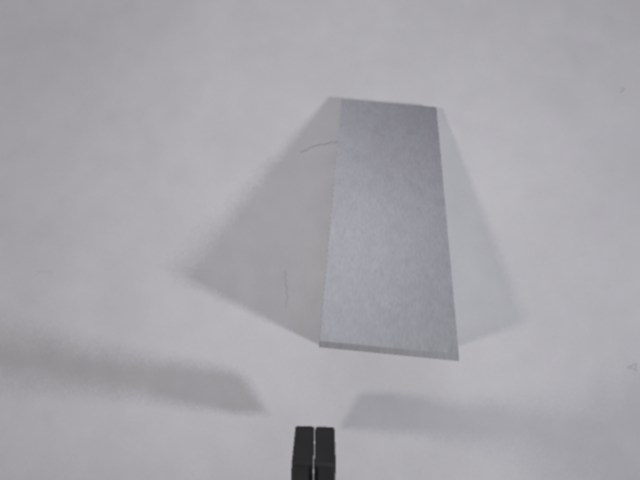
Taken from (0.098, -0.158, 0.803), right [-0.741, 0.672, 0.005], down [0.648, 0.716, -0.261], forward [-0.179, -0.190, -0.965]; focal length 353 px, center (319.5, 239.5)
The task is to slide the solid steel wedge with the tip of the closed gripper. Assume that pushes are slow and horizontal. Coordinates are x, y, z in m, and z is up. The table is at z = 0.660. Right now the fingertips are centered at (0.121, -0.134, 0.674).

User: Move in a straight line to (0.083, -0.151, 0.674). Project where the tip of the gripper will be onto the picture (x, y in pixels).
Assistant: (362, 321)

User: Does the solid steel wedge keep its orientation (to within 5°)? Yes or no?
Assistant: Yes

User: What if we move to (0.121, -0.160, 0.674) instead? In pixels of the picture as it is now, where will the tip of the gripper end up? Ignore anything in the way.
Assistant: (264, 378)

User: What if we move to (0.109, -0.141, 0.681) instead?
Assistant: (327, 401)

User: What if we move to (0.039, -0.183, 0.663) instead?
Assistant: (381, 194)
